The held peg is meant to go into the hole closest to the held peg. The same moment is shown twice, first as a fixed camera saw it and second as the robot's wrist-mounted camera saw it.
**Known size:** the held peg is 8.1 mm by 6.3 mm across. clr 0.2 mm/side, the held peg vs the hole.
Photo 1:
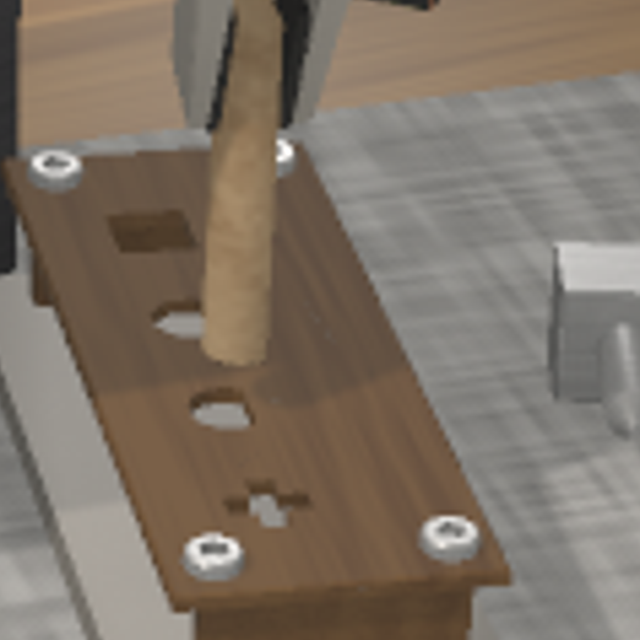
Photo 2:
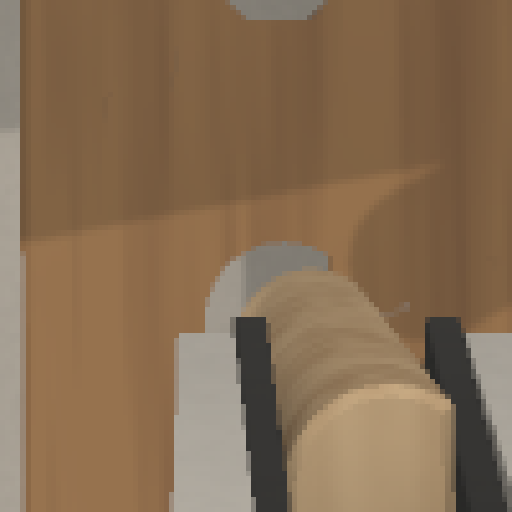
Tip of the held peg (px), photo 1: x=238, y=349
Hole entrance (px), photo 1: x=227, y=408
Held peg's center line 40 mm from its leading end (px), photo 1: x=254, y=16
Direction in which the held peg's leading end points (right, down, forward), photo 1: [-0.08, 0.78, 0.62]
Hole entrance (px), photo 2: x=284, y=324
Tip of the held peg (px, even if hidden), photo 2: x=311, y=350
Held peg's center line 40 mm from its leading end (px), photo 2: x=390, y=493
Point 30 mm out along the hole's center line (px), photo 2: x=329, y=410
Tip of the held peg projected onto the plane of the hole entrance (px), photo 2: x=300, y=331
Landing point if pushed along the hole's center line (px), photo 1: x=235, y=409
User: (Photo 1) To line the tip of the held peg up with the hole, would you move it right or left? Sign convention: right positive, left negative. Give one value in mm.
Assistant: -0.9
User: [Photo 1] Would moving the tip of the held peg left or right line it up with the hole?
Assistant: Left
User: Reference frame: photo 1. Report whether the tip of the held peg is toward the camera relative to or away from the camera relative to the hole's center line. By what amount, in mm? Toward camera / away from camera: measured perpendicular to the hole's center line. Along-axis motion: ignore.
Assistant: Toward, 0.1 mm
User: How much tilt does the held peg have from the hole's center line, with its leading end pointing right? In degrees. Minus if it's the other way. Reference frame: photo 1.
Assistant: 0
